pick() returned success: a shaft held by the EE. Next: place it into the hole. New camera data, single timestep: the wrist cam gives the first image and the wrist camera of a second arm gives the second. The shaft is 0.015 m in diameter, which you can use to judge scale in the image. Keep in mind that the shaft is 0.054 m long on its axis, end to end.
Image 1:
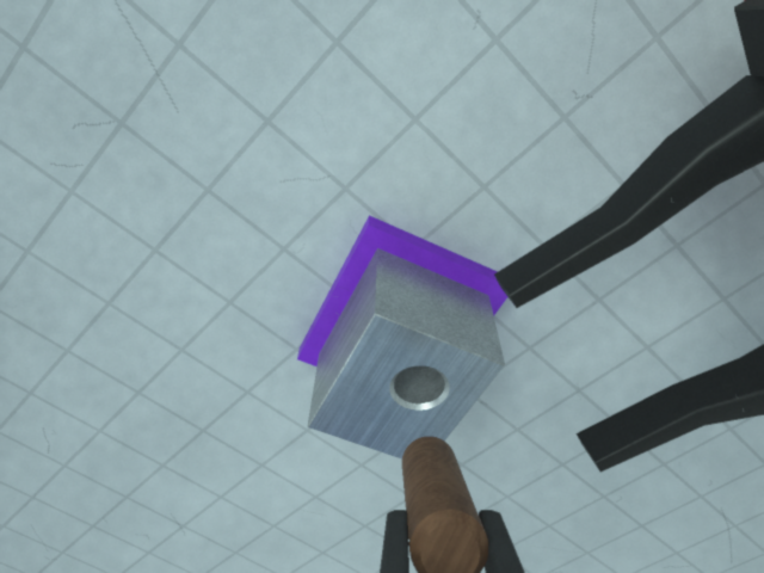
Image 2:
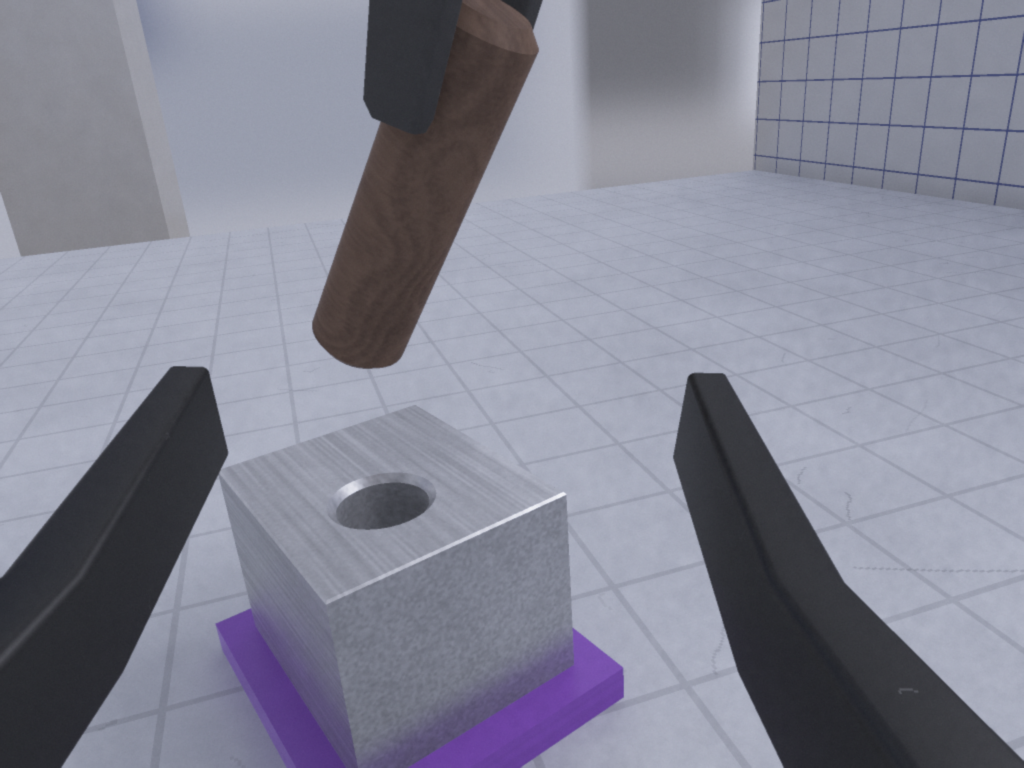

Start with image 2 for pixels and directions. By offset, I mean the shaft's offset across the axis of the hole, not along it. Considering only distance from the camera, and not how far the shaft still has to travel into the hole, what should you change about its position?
Move it farther from the camera
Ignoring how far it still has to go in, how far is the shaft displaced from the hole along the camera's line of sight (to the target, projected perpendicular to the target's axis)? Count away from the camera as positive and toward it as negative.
-1 mm
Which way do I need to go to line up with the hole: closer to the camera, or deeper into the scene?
Deeper into the scene.
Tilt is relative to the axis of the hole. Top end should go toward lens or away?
away
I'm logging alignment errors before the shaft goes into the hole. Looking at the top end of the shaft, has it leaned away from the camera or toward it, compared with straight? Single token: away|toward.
toward
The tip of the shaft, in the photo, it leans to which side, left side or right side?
left
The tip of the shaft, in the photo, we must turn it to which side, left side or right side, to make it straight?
right
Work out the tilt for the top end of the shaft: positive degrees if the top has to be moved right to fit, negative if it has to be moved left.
-23.2°
